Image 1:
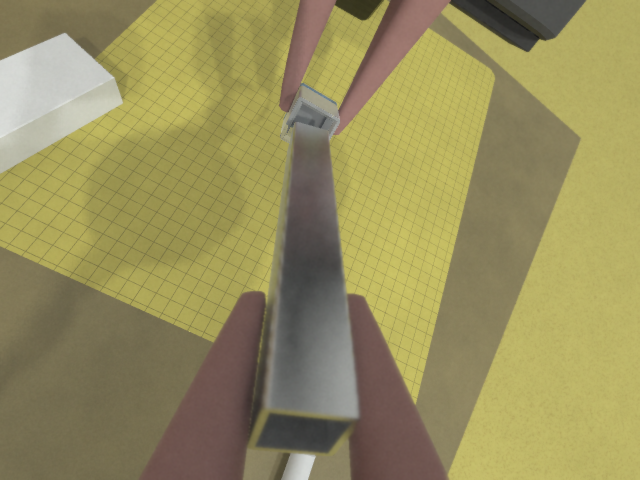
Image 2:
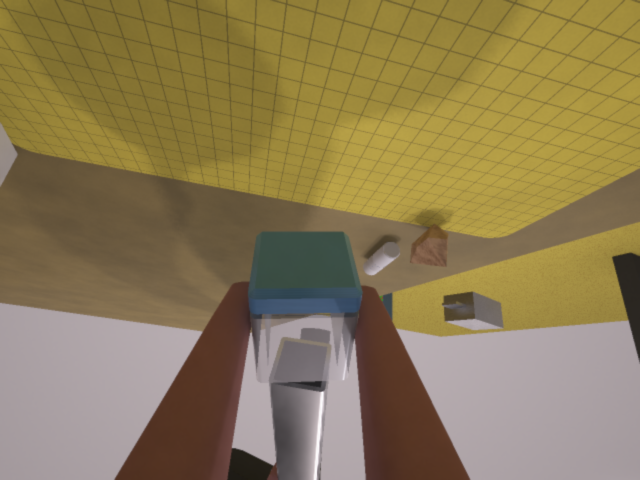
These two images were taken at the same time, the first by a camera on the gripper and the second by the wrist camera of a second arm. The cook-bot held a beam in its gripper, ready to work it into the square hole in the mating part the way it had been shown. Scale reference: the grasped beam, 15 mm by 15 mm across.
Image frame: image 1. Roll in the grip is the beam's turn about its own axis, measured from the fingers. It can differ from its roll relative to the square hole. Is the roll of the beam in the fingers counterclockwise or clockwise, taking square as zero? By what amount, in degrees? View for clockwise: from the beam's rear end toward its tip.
clockwise, 13 deg

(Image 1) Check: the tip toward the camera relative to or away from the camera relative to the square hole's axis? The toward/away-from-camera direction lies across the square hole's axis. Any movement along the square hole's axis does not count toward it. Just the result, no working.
away

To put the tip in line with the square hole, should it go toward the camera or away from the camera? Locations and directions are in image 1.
toward

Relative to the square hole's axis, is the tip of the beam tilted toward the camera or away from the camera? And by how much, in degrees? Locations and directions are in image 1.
toward, 1 deg

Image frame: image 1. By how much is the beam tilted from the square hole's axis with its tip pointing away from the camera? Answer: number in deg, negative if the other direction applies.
-1

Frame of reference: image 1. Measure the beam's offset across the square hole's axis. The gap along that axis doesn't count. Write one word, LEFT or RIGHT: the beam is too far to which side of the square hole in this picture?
LEFT

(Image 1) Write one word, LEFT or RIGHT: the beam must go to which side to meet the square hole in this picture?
RIGHT

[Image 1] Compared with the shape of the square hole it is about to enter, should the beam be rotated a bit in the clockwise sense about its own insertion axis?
Yes

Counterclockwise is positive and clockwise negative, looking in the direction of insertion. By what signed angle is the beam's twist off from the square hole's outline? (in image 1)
+13°

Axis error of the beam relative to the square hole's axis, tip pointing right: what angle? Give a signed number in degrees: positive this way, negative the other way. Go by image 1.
0
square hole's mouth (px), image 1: (309, 129)
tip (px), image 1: (307, 142)
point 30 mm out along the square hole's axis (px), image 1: (308, 156)
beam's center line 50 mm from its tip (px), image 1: (306, 205)
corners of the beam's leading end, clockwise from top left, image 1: (294, 121), (329, 130), (319, 162), (286, 154)
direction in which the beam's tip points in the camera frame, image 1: [-0.02, -0.62, 0.78]
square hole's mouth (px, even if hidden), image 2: (301, 342)
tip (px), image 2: (301, 362)
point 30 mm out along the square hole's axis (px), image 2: (299, 405)
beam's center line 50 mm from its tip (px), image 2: (300, 444)
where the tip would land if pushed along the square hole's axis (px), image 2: (302, 336)
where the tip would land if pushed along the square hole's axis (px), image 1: (307, 133)

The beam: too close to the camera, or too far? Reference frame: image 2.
Too far

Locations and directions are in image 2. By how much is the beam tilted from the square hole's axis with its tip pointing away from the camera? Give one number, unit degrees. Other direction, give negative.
-1
